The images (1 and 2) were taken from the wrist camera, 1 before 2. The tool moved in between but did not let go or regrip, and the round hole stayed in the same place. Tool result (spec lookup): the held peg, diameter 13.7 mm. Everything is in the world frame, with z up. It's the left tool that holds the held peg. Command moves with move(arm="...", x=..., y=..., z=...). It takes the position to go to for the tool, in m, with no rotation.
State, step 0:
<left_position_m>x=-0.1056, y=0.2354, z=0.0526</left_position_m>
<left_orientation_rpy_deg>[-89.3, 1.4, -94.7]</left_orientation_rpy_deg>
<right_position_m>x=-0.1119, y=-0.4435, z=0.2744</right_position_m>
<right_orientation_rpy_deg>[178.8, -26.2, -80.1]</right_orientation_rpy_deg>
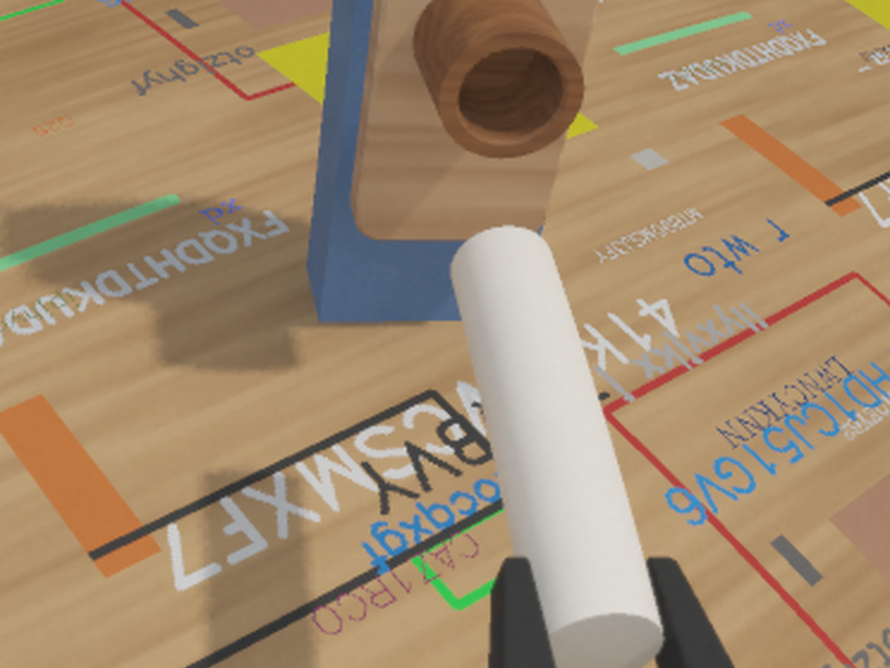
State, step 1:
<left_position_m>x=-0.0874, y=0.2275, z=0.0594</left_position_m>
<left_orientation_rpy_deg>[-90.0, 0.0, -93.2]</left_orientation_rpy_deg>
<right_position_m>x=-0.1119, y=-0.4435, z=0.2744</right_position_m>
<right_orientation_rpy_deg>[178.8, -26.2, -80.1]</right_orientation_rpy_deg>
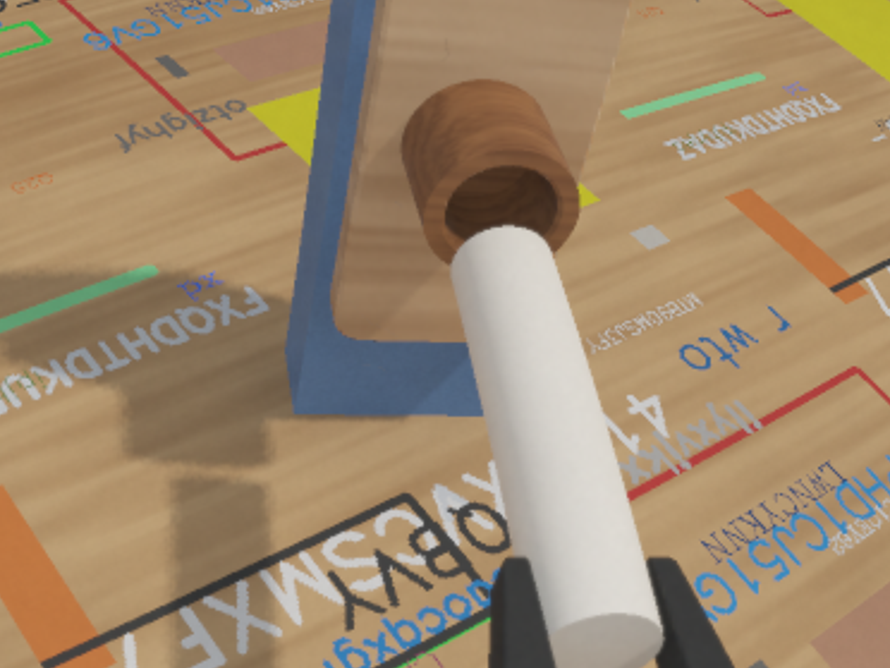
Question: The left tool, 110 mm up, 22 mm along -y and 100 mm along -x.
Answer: move(arm="left", x=-0.1874, y=0.2055, z=0.1694)

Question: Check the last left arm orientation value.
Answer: [-90.0, 0.0, -93.2]
